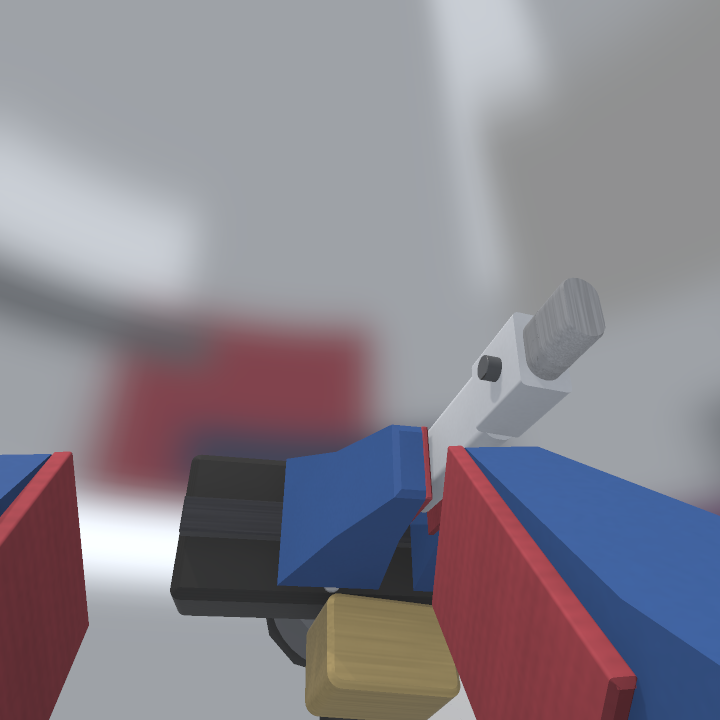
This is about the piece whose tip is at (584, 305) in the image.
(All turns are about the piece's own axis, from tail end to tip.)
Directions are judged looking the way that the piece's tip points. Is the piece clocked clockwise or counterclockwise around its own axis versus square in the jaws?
Counterclockwise
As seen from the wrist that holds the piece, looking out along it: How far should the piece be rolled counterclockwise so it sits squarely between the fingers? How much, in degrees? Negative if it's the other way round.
-3
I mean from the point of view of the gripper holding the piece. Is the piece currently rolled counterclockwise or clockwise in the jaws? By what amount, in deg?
Counterclockwise, 3 deg
